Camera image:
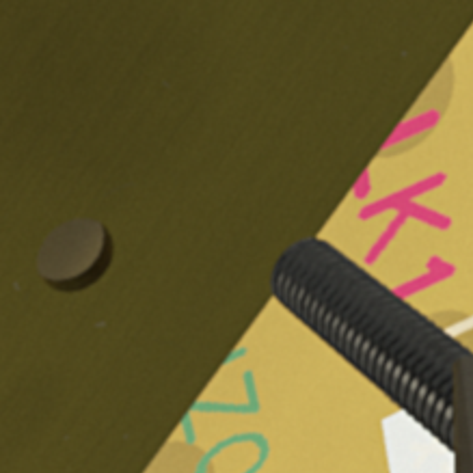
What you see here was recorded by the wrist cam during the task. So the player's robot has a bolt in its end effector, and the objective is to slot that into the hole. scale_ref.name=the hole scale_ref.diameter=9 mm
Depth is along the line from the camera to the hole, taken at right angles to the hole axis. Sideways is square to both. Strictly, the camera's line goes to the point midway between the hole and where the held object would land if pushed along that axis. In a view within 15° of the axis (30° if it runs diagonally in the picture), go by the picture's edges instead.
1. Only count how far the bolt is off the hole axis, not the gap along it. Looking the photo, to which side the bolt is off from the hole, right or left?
Right
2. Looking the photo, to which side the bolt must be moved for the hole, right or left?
Left
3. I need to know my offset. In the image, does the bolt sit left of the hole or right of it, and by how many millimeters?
Right of it, 16.0 mm
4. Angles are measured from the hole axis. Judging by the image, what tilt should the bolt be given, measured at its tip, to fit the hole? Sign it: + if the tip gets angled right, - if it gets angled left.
3°
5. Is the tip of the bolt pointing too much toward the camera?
No
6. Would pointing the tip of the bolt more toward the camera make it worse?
No
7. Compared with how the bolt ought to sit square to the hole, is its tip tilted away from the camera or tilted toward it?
Away from the camera
